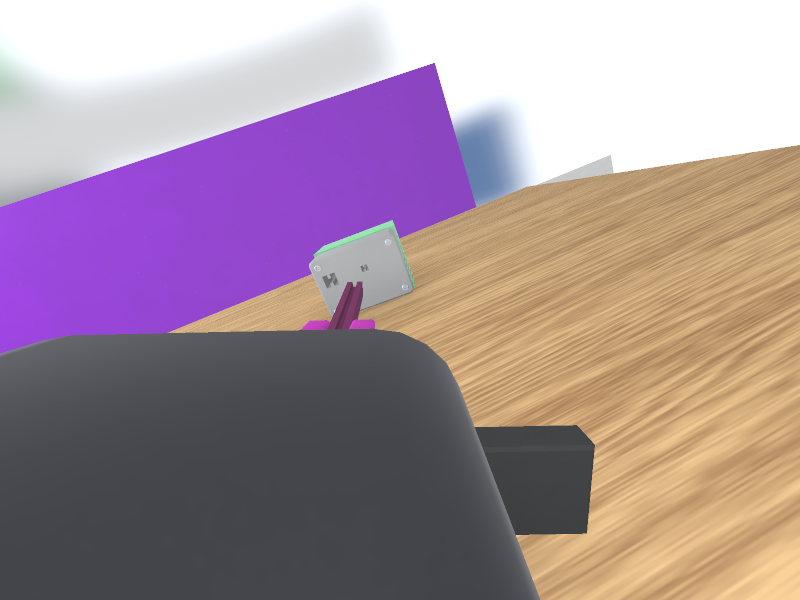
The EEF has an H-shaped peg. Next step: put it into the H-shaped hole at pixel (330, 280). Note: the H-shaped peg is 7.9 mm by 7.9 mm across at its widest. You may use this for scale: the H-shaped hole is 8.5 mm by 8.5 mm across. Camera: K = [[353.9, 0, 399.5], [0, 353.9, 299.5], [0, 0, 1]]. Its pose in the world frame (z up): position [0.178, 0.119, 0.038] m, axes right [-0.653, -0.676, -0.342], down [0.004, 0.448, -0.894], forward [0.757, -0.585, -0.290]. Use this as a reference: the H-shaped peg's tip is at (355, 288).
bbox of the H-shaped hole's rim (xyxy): [322, 272, 338, 288]
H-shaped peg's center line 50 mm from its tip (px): (344, 322)
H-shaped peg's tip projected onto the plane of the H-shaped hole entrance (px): (360, 272)
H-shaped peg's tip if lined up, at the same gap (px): (319, 298)
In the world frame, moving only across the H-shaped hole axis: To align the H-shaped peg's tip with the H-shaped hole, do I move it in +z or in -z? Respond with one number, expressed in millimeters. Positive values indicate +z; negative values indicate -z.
1.6
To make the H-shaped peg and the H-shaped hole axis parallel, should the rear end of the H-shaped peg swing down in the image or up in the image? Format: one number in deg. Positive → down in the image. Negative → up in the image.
0
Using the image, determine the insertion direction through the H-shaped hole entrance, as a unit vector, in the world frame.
[0.74, -0.67, 0.00]
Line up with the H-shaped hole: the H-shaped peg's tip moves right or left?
left
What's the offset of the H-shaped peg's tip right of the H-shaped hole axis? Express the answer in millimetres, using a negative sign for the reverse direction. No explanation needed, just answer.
19.6
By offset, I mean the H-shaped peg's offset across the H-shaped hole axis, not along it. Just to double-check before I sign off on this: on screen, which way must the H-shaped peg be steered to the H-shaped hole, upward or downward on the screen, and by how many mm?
Downward, 5.4 mm
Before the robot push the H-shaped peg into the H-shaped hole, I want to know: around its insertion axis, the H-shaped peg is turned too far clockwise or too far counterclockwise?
Too far clockwise
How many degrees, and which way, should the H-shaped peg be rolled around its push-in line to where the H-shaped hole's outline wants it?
19° counterclockwise.
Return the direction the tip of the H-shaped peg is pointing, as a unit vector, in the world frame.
[0.74, -0.67, 0.00]
